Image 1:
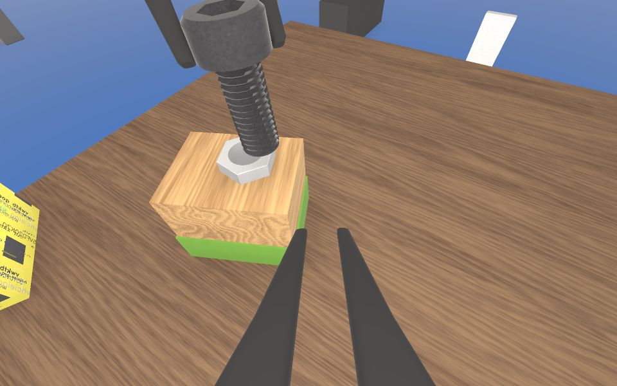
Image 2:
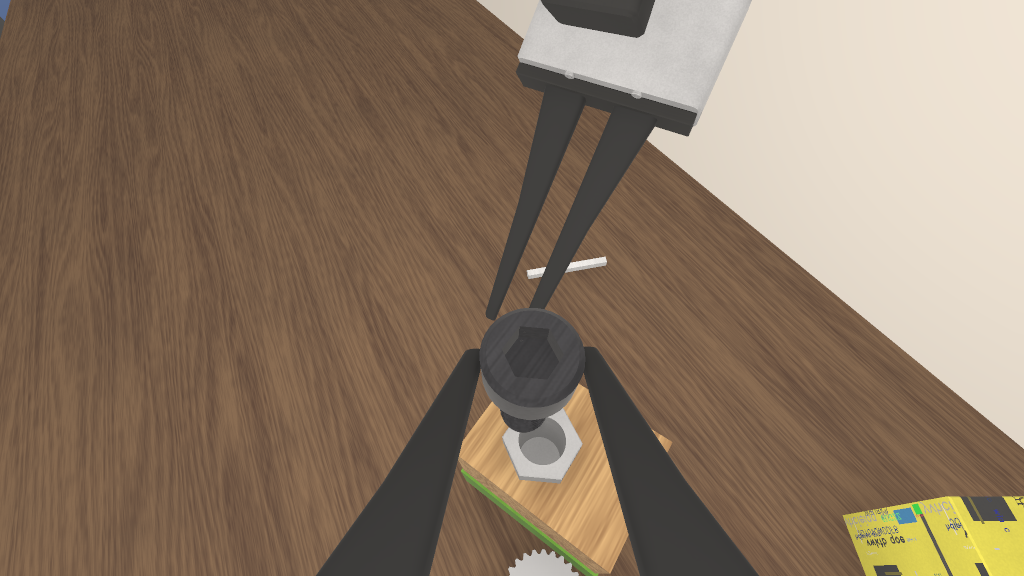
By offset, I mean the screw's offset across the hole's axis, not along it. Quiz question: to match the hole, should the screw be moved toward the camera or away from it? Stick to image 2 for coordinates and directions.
Toward it
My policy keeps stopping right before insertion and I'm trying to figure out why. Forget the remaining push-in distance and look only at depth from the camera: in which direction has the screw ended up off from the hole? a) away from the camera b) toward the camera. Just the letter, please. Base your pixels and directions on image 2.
a
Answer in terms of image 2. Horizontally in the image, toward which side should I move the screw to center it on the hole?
The right.
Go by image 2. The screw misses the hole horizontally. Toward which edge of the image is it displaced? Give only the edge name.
left
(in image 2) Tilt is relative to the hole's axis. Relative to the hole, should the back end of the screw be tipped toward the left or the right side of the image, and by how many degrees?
Toward the left side, 3 degrees
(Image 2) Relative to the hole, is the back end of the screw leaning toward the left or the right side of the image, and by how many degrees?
Toward the right side, 3 degrees
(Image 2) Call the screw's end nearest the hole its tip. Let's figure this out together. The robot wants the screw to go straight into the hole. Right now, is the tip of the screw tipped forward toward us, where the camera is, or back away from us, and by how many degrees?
Back away from us, 4 degrees.
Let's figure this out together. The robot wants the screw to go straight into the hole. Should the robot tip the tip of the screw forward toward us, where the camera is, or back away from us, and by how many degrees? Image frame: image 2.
Forward toward us, 4 degrees.
